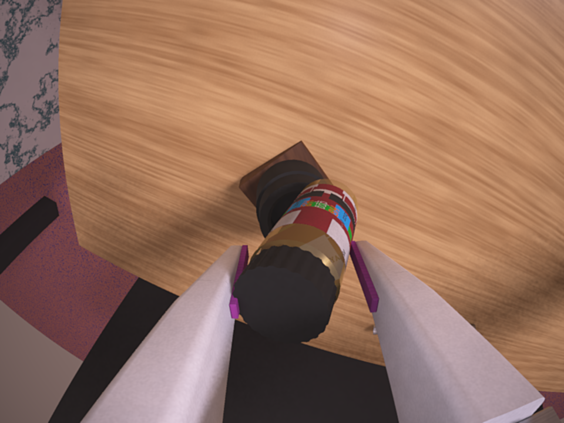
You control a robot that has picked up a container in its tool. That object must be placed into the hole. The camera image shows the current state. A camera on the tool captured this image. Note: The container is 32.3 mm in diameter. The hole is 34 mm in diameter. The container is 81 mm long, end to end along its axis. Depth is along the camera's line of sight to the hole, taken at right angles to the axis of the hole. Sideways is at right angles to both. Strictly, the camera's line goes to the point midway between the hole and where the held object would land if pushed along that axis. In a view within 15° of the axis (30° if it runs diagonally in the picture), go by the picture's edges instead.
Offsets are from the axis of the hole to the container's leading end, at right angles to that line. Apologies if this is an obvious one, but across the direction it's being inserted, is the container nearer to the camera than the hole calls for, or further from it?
nearer
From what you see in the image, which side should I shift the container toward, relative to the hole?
The left
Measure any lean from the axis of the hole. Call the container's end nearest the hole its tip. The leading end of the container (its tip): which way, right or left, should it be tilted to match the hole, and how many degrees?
Left, 20.4°
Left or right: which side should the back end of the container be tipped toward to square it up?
Right
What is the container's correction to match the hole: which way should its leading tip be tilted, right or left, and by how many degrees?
Left, 20.4 degrees
